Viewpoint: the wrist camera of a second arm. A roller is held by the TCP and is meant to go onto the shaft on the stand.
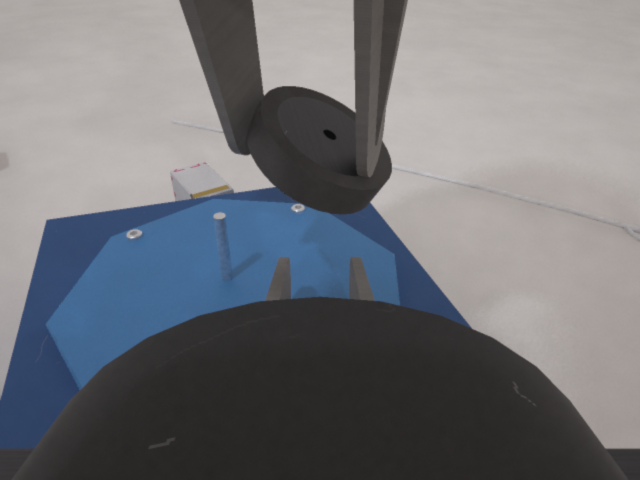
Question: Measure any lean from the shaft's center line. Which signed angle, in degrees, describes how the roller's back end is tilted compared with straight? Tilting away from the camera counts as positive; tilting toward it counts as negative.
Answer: -14°
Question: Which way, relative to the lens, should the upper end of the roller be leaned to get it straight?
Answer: Away from the lens
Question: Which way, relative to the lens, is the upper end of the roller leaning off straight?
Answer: Toward the lens
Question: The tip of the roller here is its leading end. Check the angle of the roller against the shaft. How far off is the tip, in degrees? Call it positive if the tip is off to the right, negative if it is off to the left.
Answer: -24°
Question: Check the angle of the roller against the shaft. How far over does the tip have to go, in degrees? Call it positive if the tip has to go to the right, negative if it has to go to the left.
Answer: +24°
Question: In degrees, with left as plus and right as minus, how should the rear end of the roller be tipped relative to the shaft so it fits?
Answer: +24°
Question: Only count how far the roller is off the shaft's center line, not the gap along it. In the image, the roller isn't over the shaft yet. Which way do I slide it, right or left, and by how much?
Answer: Left, 26.1 mm
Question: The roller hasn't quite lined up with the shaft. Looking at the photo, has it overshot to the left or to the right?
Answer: It has overshot to the right.
